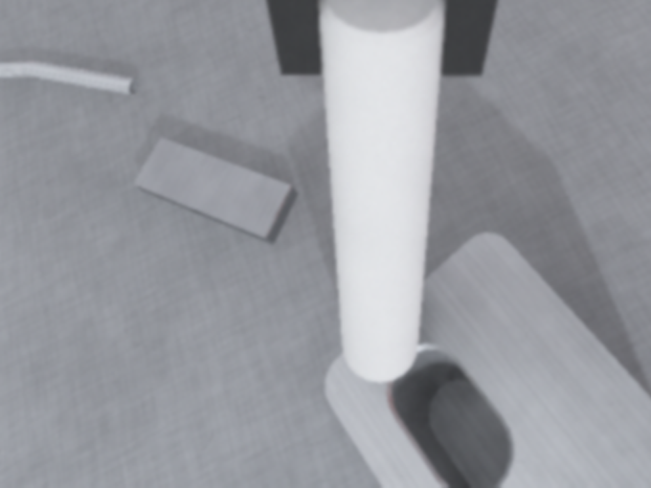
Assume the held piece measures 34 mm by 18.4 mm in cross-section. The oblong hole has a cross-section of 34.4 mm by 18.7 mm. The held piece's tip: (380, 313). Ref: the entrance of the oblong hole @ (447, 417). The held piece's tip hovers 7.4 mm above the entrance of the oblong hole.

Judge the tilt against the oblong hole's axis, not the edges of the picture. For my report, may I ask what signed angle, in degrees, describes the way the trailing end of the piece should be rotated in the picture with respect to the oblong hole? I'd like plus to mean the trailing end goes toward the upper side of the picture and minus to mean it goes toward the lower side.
-13°

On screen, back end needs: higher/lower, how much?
Lower, 13°

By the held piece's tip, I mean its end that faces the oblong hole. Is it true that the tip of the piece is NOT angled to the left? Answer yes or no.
no

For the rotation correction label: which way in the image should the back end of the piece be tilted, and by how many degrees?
Left, 14°

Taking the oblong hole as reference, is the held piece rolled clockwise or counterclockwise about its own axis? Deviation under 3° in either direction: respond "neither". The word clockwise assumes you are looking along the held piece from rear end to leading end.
clockwise

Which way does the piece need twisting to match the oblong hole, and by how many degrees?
Counterclockwise, 36°

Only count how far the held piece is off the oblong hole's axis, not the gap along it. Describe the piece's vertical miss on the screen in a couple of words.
Too far up

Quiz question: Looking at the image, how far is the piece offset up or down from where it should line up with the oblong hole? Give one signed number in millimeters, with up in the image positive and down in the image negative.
+22.9 mm

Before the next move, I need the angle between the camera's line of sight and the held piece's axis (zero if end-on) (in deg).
25°

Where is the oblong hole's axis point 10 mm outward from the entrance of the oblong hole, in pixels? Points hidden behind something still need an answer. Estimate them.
(439, 412)

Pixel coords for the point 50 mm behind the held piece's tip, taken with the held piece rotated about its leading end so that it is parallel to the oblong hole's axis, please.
(317, 255)

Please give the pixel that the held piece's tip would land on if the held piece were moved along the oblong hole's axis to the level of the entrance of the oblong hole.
(387, 320)
